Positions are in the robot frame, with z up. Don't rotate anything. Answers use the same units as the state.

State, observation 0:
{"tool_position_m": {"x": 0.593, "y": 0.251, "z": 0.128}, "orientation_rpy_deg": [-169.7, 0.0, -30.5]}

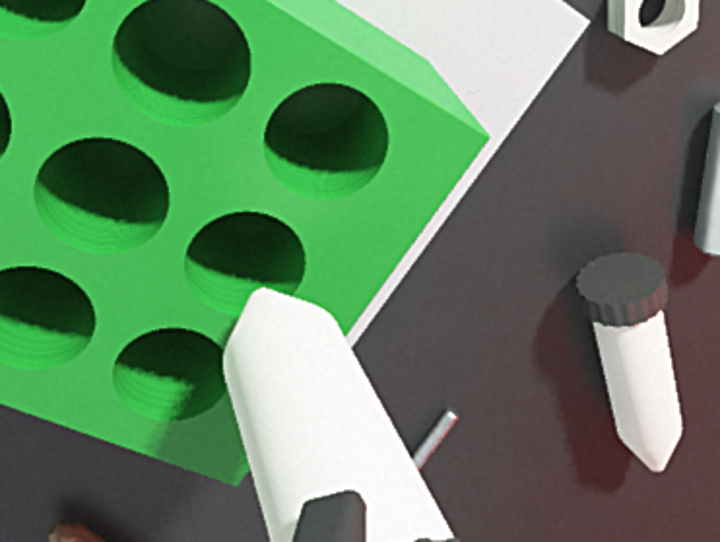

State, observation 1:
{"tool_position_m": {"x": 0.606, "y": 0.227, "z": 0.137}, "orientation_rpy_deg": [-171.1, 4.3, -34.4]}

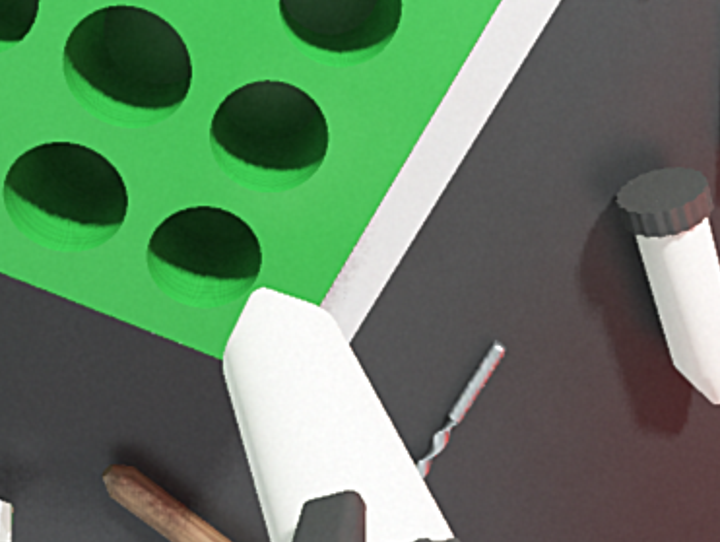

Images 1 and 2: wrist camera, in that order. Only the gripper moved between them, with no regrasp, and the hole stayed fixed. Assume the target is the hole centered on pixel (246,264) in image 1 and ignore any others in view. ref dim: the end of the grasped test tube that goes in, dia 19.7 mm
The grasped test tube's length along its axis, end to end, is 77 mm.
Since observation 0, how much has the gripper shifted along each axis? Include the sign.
{"x": 0.013, "y": -0.024, "z": 0.009}
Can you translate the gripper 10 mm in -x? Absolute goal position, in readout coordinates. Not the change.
{"x": 0.596, "y": 0.227, "z": 0.137}
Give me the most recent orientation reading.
[-171.1, 4.3, -34.4]
